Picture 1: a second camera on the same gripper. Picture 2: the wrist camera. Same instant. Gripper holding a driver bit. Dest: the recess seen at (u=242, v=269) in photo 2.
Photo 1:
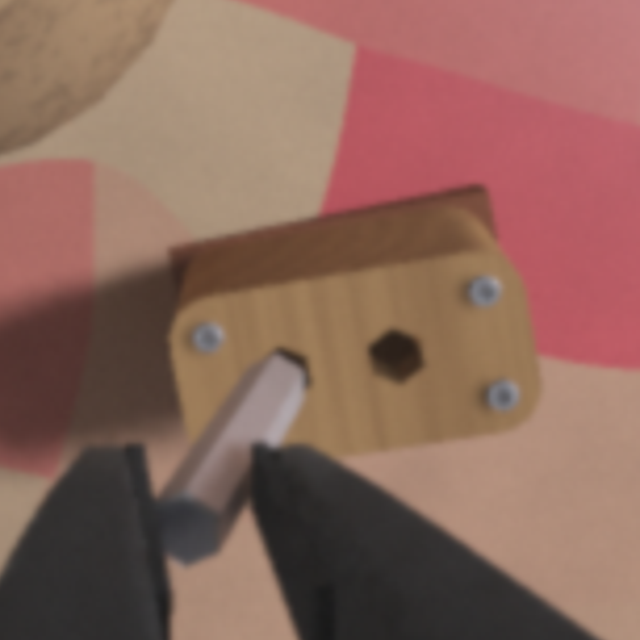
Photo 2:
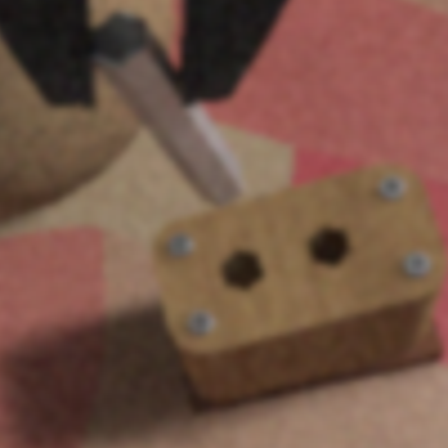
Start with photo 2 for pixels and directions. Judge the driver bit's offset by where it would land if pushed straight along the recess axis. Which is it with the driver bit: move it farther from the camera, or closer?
Move it closer to the camera, 5.7 mm.

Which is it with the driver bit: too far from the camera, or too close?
Too far from the camera, 5.7 mm.

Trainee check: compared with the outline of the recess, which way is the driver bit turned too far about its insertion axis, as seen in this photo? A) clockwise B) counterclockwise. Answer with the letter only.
A

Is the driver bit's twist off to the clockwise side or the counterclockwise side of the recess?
clockwise

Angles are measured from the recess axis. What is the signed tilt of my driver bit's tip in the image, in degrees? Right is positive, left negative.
11°

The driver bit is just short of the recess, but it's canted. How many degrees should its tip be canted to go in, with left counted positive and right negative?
+11°

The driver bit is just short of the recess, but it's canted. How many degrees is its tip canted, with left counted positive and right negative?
-11°
